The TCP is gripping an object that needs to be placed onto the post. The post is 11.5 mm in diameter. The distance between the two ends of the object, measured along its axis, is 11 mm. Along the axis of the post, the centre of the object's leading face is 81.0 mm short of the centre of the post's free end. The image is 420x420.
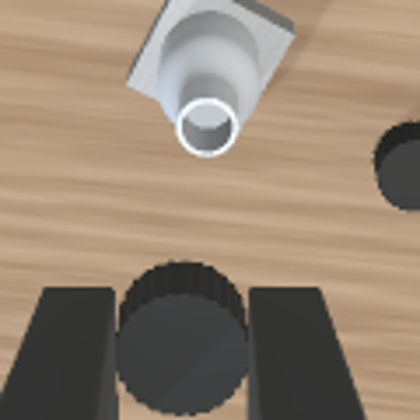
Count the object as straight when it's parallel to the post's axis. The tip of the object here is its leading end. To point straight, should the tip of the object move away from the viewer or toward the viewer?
toward
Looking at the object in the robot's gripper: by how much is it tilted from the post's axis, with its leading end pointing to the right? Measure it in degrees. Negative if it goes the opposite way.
-1
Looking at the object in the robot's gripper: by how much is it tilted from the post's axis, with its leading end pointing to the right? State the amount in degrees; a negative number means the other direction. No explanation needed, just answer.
-1
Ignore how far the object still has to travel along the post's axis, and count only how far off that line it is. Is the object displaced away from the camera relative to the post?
No
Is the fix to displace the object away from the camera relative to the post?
Yes
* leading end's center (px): (182,320)
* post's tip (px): (207,127)
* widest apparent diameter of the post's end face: 62 px
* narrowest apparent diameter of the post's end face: 59 px
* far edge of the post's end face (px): (205,157)
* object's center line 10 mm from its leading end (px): (181,352)
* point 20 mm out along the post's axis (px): (205,170)
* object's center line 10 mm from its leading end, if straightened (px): (180,358)
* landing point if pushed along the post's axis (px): (195,105)
